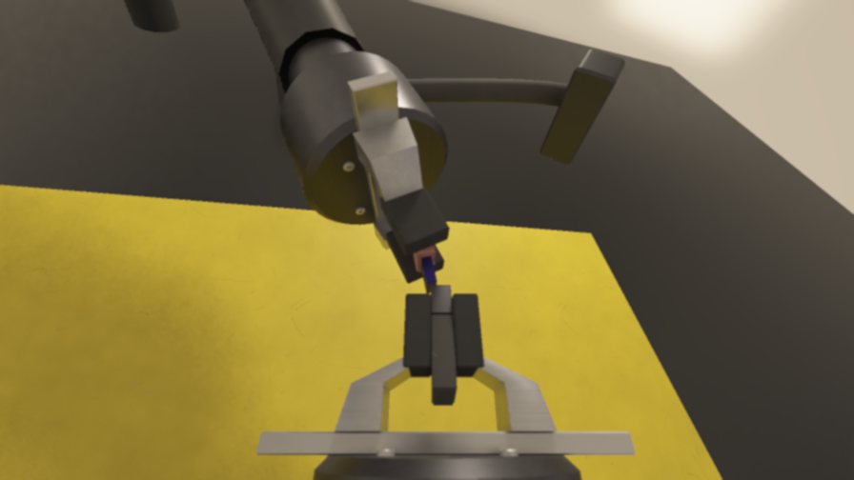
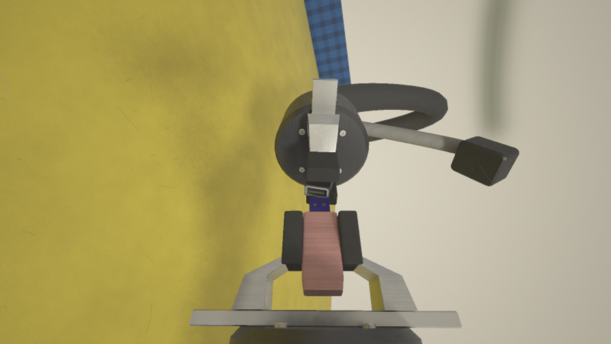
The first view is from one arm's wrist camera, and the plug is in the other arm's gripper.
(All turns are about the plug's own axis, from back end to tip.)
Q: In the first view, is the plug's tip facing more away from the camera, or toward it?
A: Toward
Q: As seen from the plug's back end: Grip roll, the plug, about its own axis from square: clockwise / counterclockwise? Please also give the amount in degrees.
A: 0 deg
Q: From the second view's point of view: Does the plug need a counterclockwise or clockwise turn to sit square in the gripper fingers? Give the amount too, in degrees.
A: 0 deg
